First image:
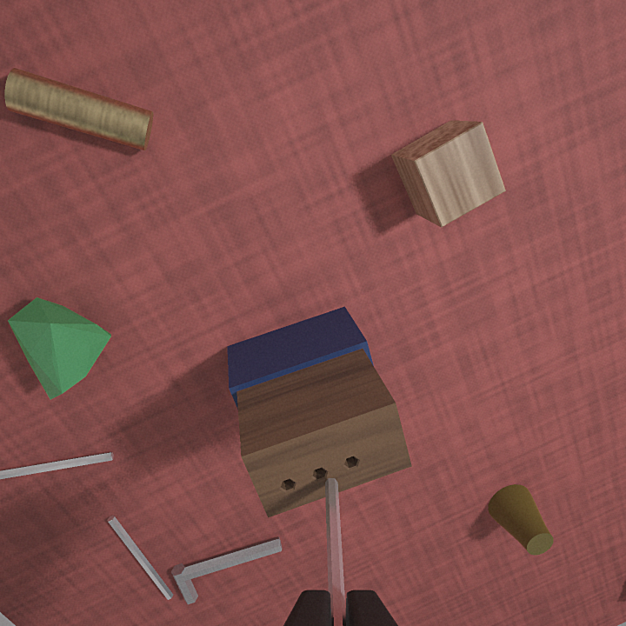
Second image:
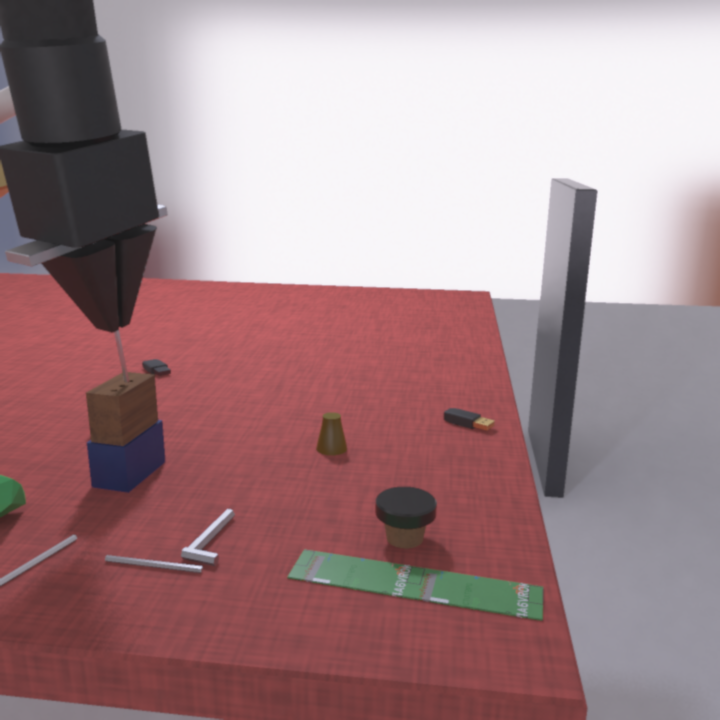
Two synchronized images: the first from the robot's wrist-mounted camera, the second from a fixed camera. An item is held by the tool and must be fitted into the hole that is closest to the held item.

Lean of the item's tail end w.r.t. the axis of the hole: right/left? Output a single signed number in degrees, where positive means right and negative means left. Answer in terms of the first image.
-10

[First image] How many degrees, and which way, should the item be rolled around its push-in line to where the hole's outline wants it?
16° counterclockwise.

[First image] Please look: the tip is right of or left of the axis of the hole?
right

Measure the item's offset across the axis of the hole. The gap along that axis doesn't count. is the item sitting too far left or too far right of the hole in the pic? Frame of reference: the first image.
too far right

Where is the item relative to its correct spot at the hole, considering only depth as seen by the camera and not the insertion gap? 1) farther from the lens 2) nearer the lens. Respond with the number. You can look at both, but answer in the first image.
1

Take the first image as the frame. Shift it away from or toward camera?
Toward
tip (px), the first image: (331, 482)
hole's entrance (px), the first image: (319, 474)
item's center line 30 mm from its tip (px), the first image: (336, 584)
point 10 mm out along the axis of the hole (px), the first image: (327, 500)
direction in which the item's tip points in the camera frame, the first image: [0.00, -0.43, 0.90]
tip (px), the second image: (126, 381)
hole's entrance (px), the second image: (122, 385)
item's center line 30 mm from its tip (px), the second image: (117, 338)
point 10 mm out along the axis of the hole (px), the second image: (120, 370)
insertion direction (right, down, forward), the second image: [-0.01, 0.95, 0.31]
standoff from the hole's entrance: 2.2 mm
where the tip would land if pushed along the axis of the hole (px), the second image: (127, 384)
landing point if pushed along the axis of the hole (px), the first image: (329, 476)

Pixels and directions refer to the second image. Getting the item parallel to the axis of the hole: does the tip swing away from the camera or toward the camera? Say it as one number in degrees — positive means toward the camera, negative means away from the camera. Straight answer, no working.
9
